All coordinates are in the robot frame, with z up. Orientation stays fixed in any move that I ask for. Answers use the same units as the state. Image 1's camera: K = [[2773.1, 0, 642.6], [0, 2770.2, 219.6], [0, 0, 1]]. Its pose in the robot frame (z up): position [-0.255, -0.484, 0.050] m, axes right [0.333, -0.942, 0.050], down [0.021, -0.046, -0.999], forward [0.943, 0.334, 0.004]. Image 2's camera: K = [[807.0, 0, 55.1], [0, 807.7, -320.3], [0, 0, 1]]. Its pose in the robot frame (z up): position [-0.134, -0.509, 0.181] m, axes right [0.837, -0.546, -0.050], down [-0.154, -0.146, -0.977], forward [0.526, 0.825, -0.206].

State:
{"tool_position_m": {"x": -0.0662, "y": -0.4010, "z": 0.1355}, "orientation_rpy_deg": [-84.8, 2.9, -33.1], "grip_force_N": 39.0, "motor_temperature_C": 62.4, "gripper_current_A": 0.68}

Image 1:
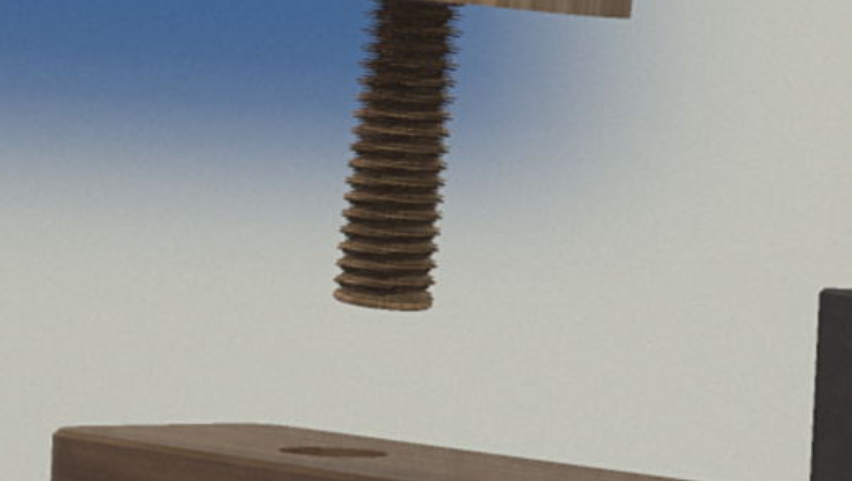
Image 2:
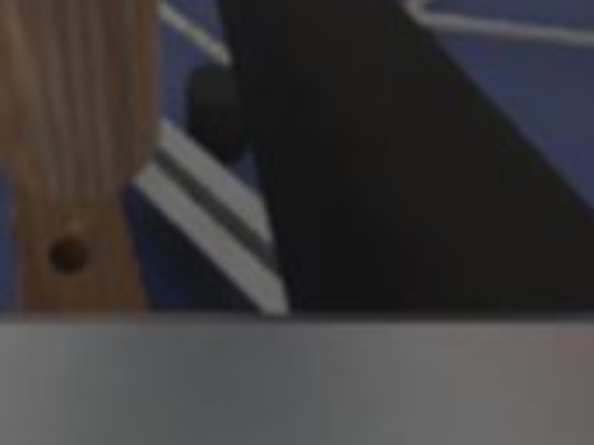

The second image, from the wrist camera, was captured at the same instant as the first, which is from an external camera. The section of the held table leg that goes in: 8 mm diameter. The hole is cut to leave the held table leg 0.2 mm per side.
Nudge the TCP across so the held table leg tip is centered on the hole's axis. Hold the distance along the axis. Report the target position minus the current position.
{"x": -0.0017, "y": 0.0026, "z": 0.0000}
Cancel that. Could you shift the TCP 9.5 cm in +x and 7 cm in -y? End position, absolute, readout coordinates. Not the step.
{"x": 0.0288, "y": -0.4710, "z": 0.1355}
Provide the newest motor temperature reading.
62.4 C
